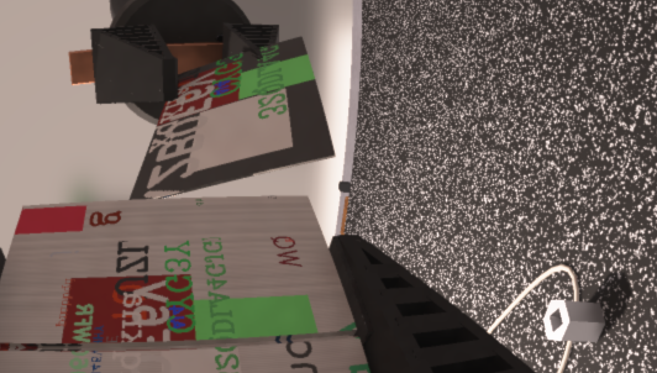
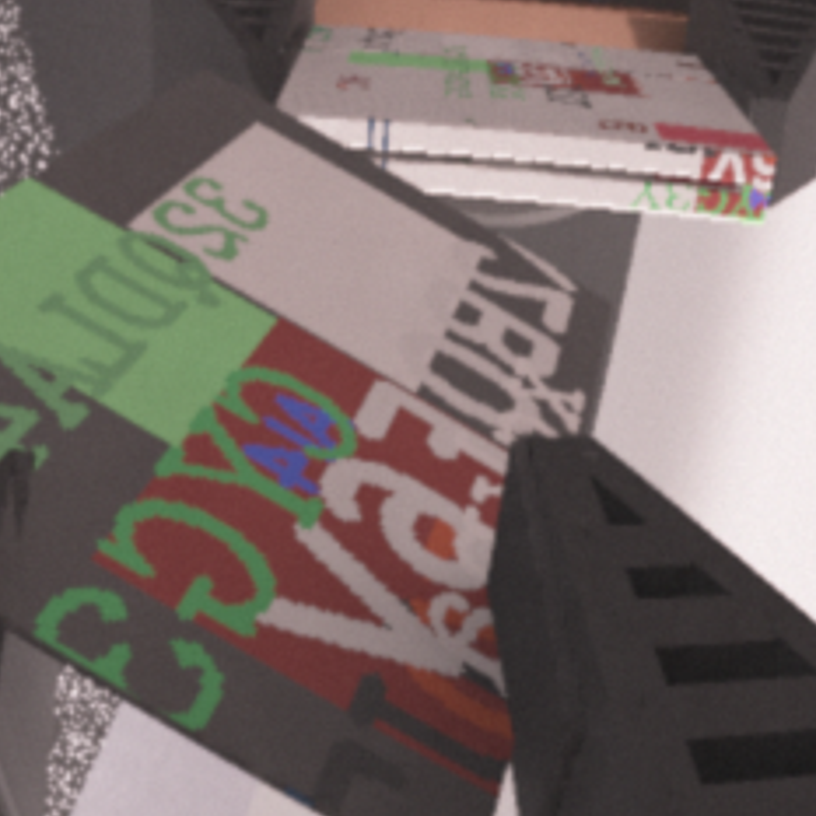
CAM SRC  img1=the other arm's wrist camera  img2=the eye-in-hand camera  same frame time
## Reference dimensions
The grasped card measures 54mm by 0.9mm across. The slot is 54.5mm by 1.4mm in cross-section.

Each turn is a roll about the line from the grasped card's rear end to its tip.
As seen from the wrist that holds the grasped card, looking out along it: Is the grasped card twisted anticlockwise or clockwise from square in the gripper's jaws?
Clockwise
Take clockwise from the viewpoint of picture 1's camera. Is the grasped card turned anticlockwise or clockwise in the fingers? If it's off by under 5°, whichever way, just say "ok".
Anticlockwise
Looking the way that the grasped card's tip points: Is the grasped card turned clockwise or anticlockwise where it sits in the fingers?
Clockwise
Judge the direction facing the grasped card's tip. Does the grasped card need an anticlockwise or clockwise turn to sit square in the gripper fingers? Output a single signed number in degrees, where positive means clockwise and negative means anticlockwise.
26
